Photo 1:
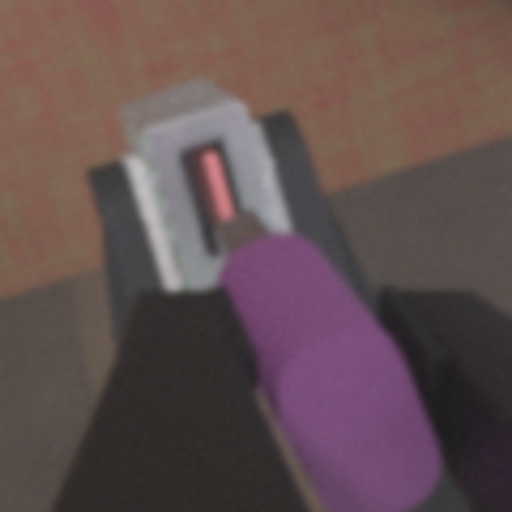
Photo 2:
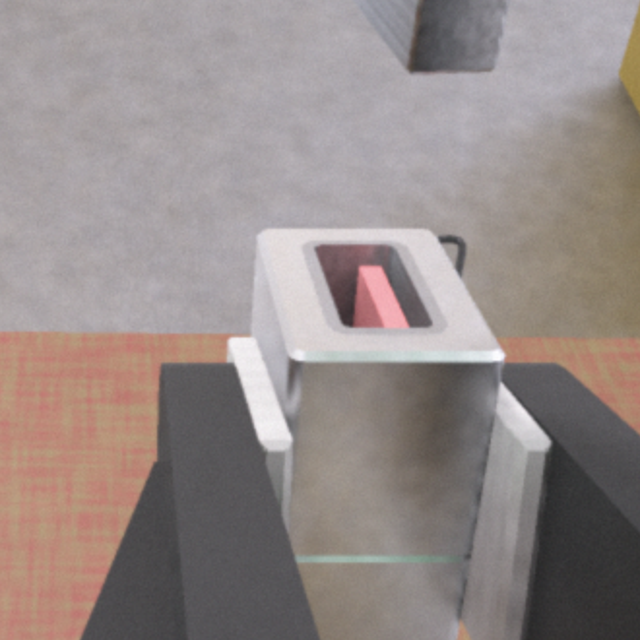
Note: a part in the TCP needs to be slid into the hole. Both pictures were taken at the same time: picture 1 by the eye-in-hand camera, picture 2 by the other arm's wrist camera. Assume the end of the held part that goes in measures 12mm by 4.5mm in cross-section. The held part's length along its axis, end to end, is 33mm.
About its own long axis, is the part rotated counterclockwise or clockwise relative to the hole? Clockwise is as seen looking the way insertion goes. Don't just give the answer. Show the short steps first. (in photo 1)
Across its tip, its midline runs from x=232, y=276 to x=274, y=257
Matched to the hole, that would run from x=231, y=273 to x=275, y=260
So it's rolled about 7° counterclockwise
Answer: counterclockwise

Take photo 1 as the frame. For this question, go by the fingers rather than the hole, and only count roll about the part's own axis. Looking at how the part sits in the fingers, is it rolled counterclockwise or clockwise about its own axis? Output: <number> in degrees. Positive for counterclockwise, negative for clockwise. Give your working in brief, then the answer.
Across its tip, its midline runs from x=232, y=276 to x=274, y=257
Square in the fingers, that would run from x=230, y=267 to x=275, y=266
So it's rolled about 25° counterclockwise
Answer: 25

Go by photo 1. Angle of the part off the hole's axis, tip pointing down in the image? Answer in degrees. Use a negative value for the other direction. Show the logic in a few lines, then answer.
Tip at x=253, y=266
30 mm back along its center line: x=347, y=408
If it were straight, that would be at x=329, y=361
The difference has a component of 49.1 px down in the image
At about 12.41 px/mm, that's 49.1 / 12.41 = 4.0 mm
Its rear end leans asin(4.0 / 30) = 8° that way, so its tip points up in the image
Answer: -8

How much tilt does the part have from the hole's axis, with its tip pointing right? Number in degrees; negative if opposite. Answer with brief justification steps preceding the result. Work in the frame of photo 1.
Tip at x=253, y=266
30 mm back along its center line: x=347, y=408
If it were straight, that would be at x=329, y=361
The difference has a component of 20.4 px right
At about 12.92 px/mm, that's 20.4 / 12.92 = 1.6 mm
Its rear end leans asin(1.6 / 30) = 3° that way, so its tip points left
Answer: -3

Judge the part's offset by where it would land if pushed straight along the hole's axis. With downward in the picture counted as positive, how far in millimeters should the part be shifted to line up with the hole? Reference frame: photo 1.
-3.7 mm

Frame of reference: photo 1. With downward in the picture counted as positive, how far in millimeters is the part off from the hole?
+3.7 mm
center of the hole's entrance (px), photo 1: x=215, y=198
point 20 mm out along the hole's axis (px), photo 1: x=250, y=239
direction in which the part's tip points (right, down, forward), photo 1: [-0.04, -0.27, 0.96]
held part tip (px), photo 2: x=414, y=29
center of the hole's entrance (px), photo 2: x=369, y=284
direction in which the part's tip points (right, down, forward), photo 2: [-0.01, 0.77, 0.63]
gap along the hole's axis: 15.7 mm
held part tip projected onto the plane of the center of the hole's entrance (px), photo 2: x=381, y=311
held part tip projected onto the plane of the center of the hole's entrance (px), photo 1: x=225, y=232
